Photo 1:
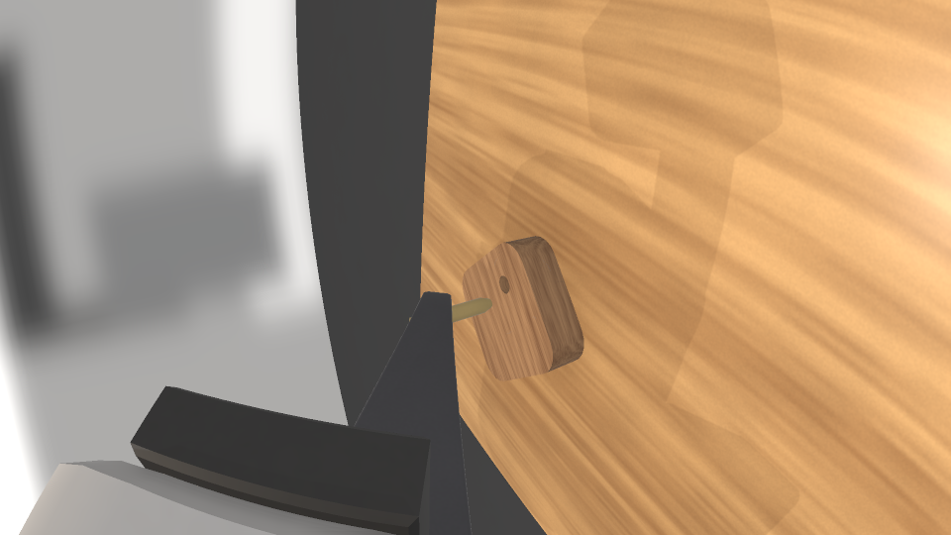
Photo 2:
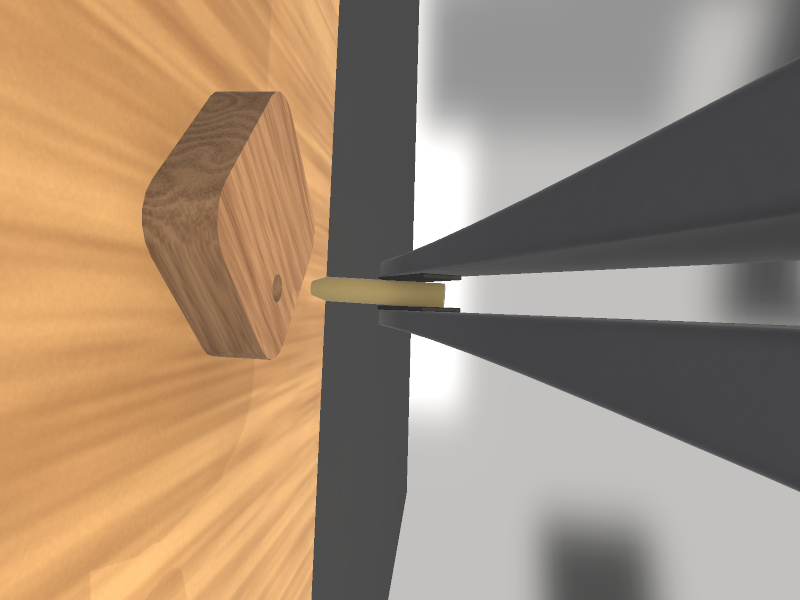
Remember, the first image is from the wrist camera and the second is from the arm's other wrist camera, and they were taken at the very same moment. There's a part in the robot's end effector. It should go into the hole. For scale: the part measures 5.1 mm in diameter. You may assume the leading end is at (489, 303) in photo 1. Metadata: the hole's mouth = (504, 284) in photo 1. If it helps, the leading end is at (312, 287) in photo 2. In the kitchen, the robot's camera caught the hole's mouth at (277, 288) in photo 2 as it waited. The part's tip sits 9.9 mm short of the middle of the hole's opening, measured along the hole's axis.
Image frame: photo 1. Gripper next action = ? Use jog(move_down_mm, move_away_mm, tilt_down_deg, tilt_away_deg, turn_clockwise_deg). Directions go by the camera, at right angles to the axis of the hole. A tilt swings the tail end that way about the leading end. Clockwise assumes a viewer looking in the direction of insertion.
jog(-4.6, 4.7, -1, 3, 0)
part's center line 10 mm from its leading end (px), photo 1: (463, 310)
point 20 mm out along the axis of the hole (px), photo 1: (452, 298)
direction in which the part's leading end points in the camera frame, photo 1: [0.84, -0.20, 0.51]
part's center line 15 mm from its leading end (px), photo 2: (383, 292)
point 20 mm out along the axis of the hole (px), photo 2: (365, 292)
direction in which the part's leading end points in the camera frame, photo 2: [-0.99, -0.06, 0.15]
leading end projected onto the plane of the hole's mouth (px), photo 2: (266, 285)
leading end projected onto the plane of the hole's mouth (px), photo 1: (514, 295)
